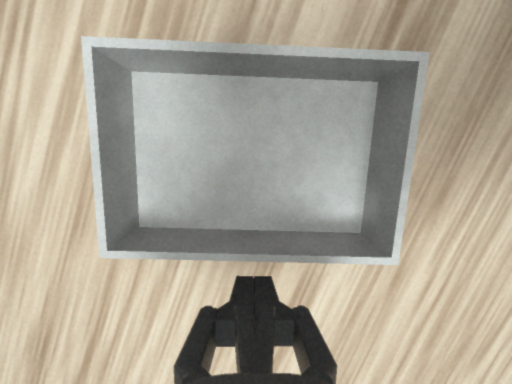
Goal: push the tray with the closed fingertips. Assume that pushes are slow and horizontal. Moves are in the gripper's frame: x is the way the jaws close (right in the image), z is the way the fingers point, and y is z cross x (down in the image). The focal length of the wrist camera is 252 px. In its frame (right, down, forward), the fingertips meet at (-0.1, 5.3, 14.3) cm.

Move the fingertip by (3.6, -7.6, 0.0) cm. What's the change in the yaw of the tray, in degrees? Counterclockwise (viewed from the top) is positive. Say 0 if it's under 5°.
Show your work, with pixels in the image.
The push goes from (253, 286) to (324, 151).
In the image, it goes mostly up.
The center of mass is at (253, 158).
The push's line passes right of the center of mass.
Pushing up, right of the center of mass, turns it counterclockwise.
Answer: 31

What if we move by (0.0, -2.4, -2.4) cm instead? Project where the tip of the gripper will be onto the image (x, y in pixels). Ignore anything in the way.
(254, 267)

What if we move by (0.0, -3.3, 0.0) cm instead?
(254, 230)

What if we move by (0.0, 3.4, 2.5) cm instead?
(252, 311)

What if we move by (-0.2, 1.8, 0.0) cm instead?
(249, 315)

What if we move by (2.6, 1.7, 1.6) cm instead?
(293, 296)

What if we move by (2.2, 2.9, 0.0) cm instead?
(290, 330)
